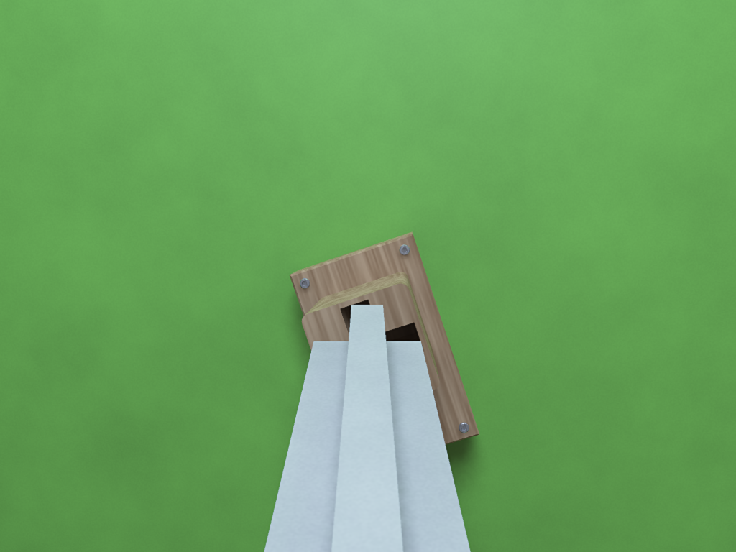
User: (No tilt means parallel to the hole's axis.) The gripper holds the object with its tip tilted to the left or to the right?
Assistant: The tip is tilted to the left.
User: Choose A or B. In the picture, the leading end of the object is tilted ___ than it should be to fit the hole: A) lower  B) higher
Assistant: B
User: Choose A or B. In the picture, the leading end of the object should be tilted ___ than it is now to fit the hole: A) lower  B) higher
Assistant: A
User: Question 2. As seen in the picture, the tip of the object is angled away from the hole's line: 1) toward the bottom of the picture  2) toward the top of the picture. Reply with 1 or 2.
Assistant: 2
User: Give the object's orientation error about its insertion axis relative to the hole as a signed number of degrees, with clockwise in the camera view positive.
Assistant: 19°
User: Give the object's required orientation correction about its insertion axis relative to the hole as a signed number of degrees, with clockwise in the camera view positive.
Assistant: -19°
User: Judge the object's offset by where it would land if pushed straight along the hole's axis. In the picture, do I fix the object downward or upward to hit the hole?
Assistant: Fix it downward in the picture.
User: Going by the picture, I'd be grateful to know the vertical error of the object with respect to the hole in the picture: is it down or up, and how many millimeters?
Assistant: Up, 1 mm
